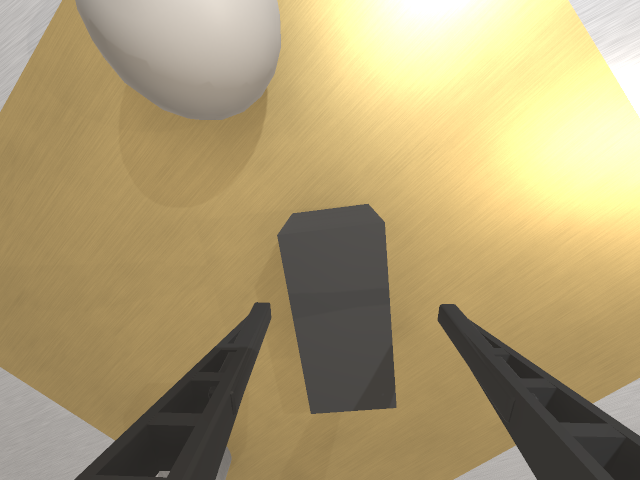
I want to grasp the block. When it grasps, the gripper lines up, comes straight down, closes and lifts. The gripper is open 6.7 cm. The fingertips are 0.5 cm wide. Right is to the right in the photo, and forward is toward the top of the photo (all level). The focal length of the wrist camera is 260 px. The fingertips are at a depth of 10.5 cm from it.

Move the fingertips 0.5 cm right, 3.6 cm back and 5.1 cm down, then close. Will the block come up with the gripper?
Yes.

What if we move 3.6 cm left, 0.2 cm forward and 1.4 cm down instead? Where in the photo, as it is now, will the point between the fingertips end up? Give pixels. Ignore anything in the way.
[272, 288]

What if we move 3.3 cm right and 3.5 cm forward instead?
[449, 228]

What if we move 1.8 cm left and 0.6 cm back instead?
[310, 322]

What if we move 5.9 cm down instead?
[345, 258]
